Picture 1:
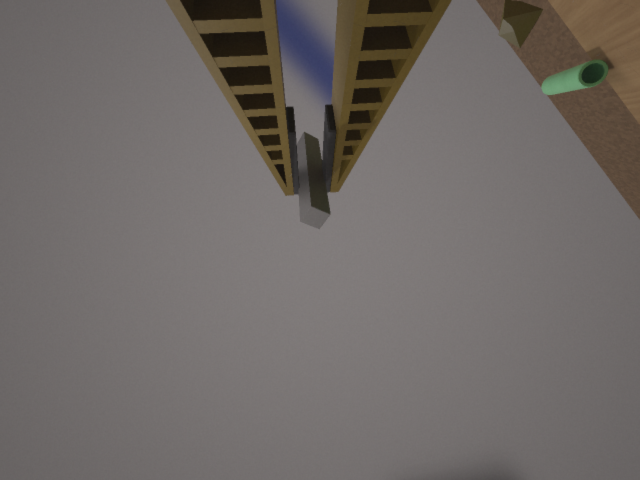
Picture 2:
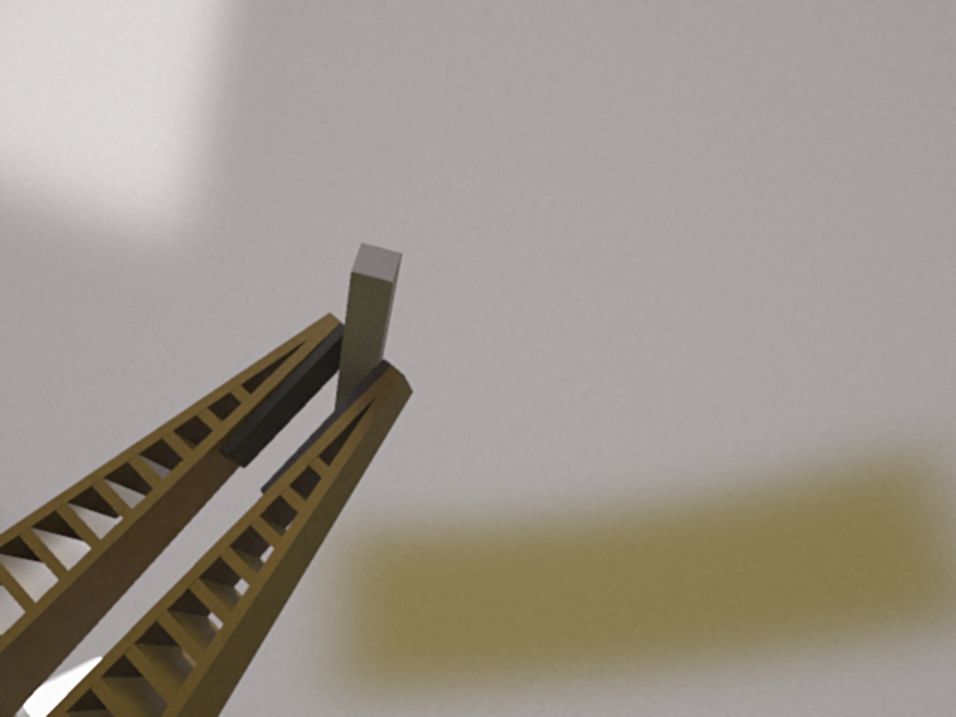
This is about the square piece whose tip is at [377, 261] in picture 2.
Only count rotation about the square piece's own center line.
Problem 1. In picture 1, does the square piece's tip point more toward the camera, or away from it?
Away
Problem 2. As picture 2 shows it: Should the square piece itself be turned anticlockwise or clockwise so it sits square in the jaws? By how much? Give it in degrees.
Clockwise, 32 degrees
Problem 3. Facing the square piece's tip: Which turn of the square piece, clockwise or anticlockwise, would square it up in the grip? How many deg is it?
Clockwise, 32 degrees
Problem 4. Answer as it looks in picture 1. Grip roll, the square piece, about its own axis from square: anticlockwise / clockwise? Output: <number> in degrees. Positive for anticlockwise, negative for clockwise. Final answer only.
-32
